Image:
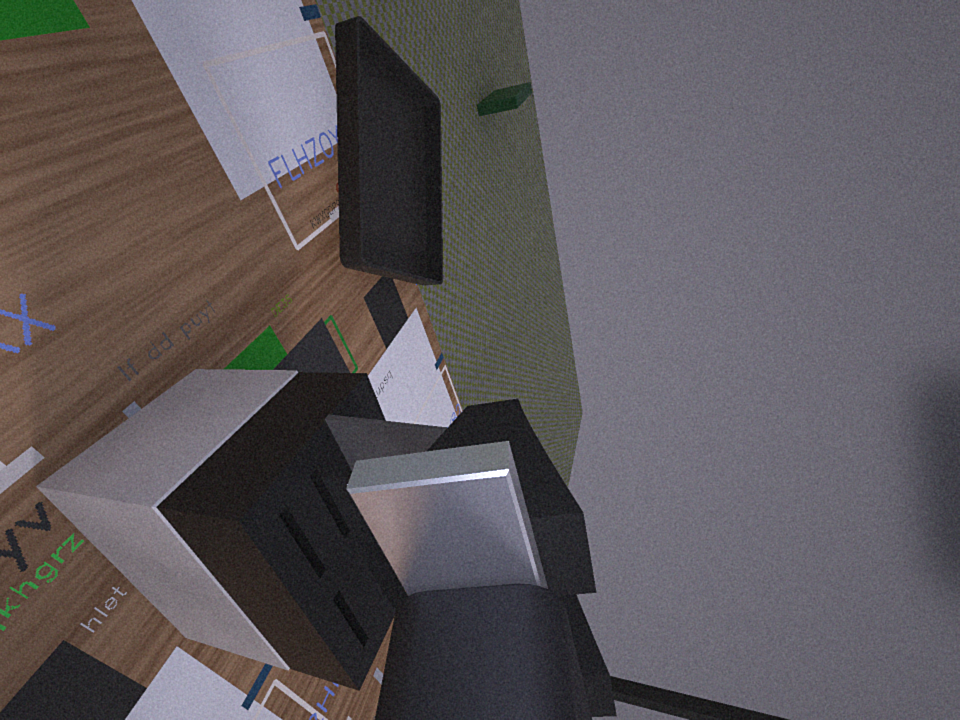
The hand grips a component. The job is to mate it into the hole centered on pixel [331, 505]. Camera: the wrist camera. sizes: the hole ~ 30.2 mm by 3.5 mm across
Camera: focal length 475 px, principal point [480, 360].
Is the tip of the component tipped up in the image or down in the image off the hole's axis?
Up
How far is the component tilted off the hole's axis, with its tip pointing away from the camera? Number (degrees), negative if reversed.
0
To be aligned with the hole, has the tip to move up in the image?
No
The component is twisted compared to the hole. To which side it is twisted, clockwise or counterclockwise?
Counterclockwise
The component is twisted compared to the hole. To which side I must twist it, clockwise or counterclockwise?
Clockwise
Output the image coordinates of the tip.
[342, 448]
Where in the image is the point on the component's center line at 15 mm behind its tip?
[380, 454]
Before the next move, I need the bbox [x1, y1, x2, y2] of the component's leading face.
[324, 414, 359, 480]
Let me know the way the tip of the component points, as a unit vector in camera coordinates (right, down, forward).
[-0.92, -0.04, 0.39]
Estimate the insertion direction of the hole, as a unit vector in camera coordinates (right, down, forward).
[-0.93, 0.00, 0.38]
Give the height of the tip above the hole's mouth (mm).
1.7 mm
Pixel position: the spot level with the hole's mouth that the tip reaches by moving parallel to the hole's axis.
[338, 448]
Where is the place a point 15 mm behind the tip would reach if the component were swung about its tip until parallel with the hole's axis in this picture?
[381, 452]
